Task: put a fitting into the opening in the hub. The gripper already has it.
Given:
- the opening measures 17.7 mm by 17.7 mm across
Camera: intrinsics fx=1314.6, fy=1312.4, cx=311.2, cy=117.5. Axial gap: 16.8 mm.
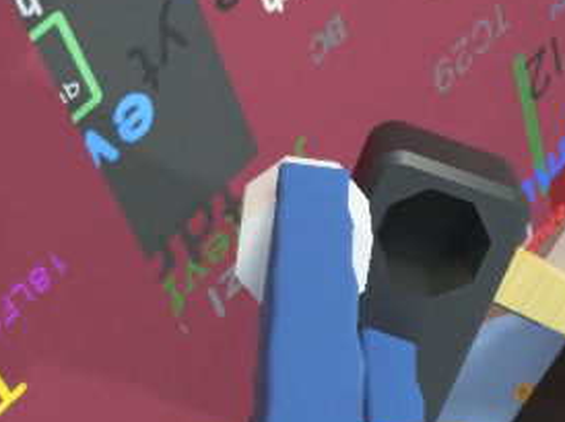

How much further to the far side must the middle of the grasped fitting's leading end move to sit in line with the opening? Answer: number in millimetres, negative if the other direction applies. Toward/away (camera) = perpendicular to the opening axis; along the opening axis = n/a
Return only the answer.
+14.5
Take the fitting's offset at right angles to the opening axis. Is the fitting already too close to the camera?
Yes
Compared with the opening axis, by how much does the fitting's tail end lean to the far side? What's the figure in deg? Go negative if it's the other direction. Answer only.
0
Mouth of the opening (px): (430, 244)
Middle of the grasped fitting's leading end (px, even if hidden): (304, 213)
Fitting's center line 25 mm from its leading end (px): (303, 291)
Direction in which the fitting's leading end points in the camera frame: [0.00, -0.32, 0.95]
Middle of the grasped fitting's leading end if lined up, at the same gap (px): (440, 291)
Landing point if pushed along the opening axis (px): (304, 171)
